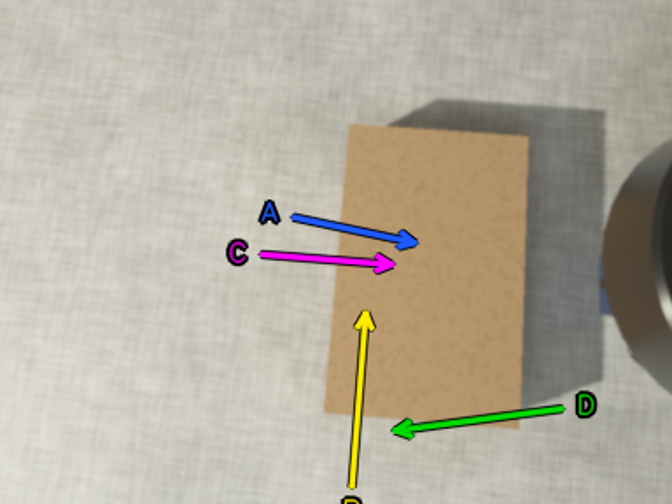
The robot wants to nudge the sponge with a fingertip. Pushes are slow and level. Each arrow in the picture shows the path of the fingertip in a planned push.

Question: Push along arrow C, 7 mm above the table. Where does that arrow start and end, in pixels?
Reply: From (262, 254) to (391, 264)

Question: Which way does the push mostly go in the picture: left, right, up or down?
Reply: right

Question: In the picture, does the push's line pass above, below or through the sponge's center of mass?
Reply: Through it

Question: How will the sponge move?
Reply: It slides along with almost no turn.
